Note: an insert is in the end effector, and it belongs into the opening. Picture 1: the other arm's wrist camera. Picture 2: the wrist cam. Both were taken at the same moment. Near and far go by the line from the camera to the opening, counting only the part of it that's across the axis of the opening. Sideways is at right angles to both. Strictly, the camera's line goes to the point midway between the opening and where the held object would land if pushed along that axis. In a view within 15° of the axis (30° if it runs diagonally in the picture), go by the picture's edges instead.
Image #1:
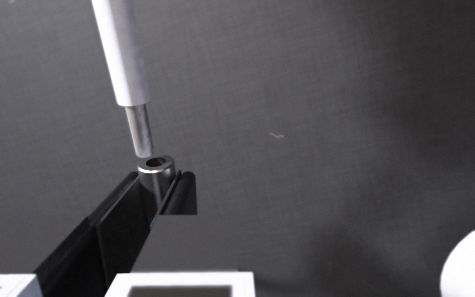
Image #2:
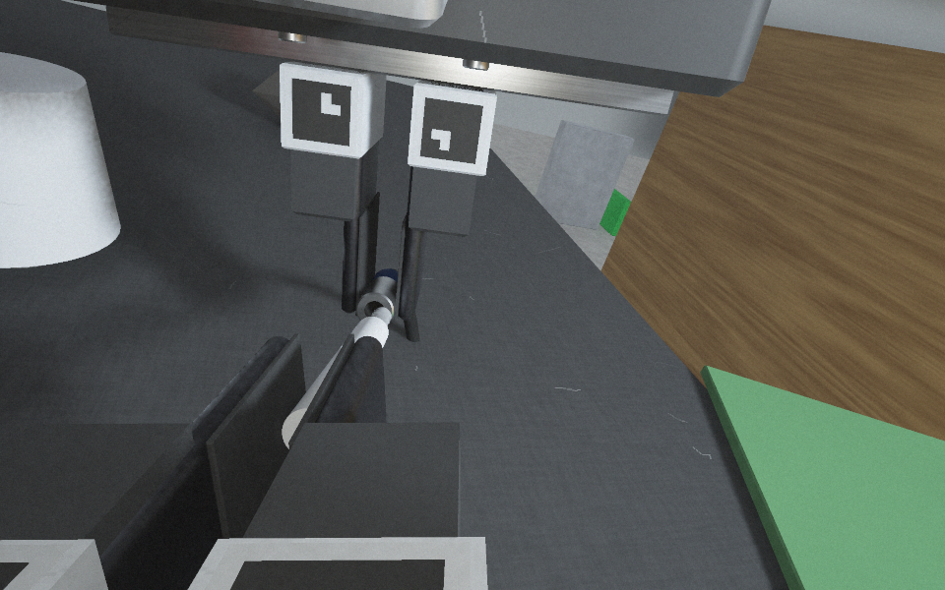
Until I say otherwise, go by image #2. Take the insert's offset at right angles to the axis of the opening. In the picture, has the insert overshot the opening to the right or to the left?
It has overshot to the right.

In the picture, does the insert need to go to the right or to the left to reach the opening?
It needs to go to the left.

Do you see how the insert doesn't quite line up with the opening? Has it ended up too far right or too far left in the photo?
It's ended up too far right.

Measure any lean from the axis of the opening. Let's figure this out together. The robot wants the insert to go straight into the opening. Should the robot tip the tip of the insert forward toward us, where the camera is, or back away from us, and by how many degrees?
Forward toward us, 5 degrees.
